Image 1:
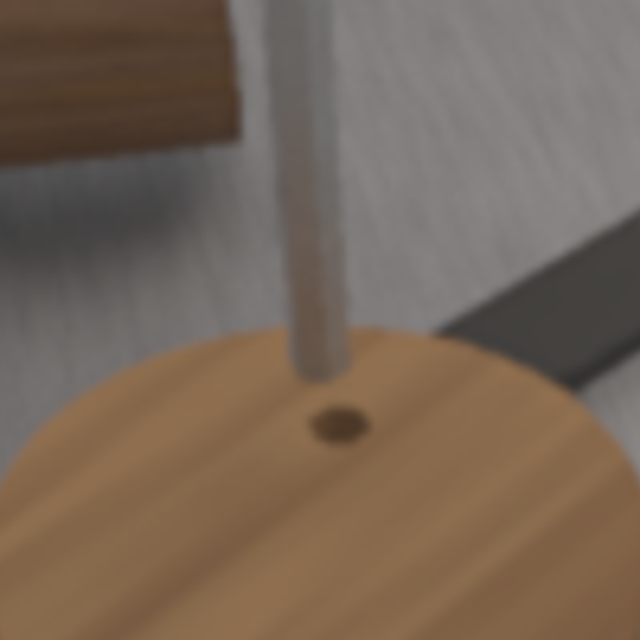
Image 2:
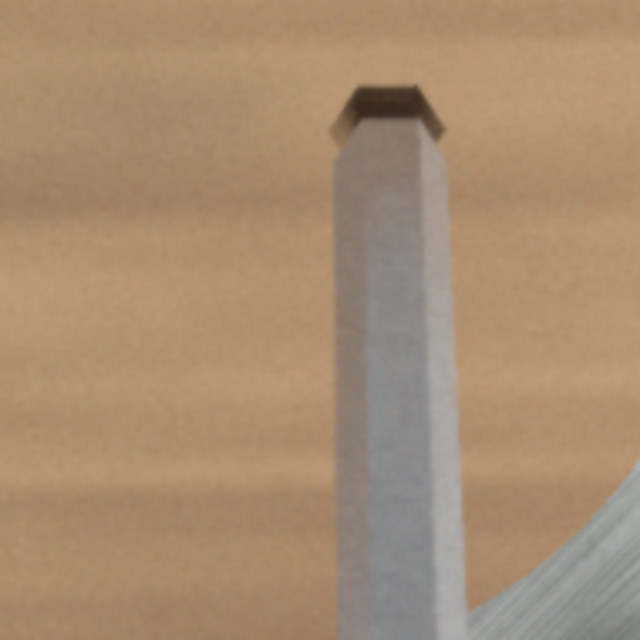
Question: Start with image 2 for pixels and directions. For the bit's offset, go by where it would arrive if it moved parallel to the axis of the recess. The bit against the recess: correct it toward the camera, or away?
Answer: away
